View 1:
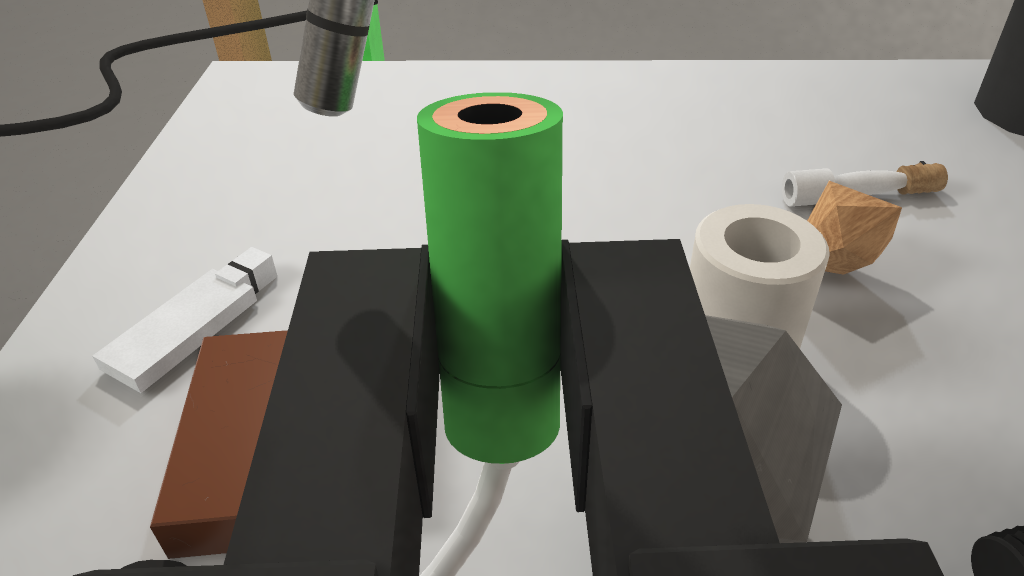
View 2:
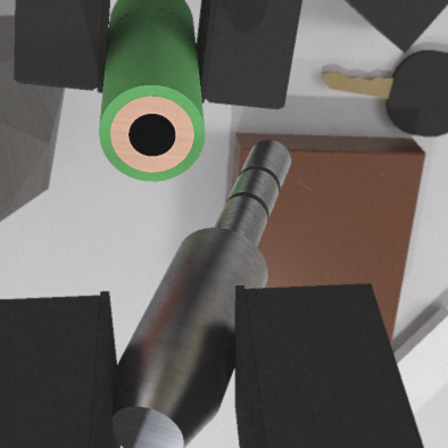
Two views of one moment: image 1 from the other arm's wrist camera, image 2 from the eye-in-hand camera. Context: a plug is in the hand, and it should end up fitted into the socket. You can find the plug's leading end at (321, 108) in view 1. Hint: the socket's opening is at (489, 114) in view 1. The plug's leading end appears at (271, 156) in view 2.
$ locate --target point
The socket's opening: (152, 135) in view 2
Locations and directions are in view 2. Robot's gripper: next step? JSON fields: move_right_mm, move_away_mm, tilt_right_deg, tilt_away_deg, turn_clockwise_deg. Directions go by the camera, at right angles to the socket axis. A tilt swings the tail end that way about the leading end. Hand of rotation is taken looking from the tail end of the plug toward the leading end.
{"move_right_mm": -17.4, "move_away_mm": -5.5, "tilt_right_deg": 18, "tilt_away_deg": 2, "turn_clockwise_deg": 0}
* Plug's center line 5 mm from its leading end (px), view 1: (330, 63)
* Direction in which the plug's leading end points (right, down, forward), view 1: [-0.28, 0.85, 0.44]
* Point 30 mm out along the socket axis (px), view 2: (152, 248)
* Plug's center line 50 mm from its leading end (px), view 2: (175, 370)
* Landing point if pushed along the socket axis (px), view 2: (270, 153)
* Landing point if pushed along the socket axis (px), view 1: (323, 116)
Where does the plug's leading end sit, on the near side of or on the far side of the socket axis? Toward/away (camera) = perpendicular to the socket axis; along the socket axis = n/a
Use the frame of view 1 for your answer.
Far side
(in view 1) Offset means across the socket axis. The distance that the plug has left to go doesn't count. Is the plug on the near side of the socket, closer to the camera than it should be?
No
